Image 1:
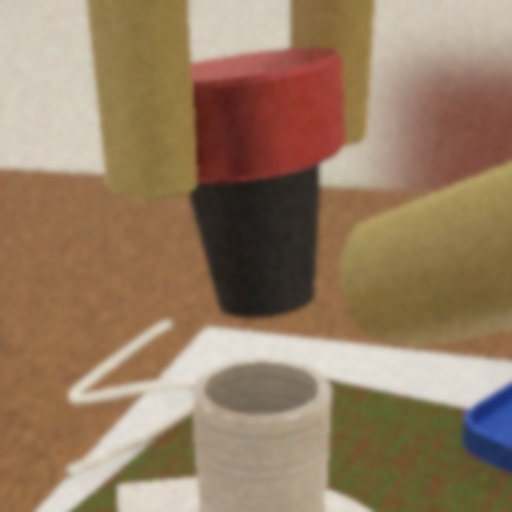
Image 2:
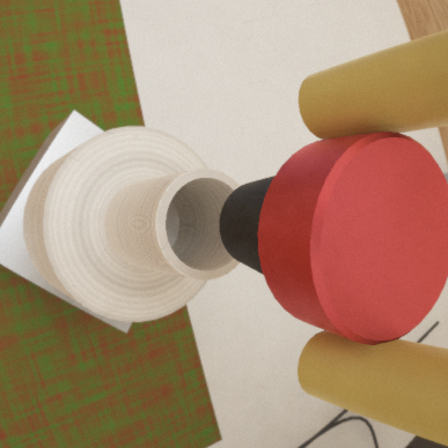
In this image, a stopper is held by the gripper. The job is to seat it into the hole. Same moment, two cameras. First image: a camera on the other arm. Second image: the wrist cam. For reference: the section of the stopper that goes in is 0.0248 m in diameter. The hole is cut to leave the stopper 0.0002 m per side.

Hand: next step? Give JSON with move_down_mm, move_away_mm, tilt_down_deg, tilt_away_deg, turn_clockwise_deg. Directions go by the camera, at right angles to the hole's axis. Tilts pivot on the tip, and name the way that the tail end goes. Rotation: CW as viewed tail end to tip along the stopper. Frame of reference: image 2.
{"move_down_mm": 0.1, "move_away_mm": -1.3, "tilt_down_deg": -4, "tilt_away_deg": 4, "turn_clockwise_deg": 0}
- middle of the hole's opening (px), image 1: (261, 386)
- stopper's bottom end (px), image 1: (266, 299)
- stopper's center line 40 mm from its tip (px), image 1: (243, 84)
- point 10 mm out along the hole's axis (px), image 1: (261, 344)
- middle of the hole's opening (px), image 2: (208, 224)
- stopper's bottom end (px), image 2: (256, 223)
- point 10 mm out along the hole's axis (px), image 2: (228, 224)
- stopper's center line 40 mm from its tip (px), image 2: (383, 238)
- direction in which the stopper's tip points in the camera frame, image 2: [-0.47, -0.06, 0.88]
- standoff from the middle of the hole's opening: 20 mm
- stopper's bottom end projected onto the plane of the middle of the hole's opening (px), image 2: (212, 223)
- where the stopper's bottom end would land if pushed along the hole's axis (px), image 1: (266, 388)
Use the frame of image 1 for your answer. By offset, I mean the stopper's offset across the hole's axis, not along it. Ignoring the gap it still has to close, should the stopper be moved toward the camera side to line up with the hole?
No
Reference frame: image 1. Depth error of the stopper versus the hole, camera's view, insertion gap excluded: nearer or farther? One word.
nearer
